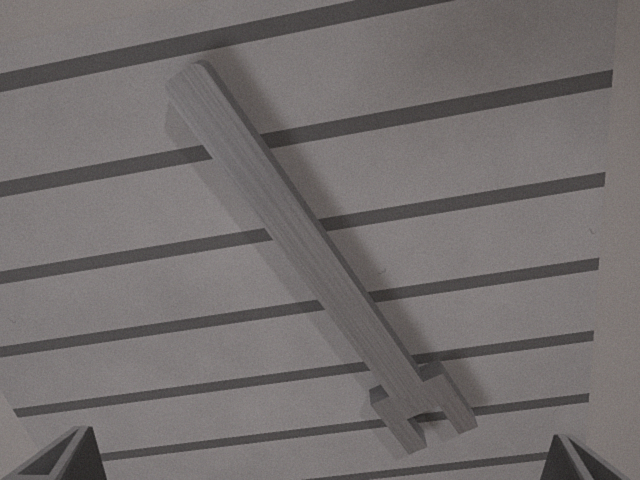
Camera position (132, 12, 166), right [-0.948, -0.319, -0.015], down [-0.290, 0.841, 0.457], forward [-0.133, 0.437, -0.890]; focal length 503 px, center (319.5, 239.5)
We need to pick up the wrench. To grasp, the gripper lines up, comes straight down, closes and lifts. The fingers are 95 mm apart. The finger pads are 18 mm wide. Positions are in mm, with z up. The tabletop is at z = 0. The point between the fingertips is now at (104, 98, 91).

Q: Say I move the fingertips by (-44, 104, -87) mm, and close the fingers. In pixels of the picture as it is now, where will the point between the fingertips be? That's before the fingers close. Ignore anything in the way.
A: (341, 468)

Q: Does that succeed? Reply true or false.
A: false

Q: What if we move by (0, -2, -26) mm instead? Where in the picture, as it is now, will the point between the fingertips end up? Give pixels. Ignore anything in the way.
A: (325, 370)

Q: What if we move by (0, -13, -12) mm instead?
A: (341, 375)
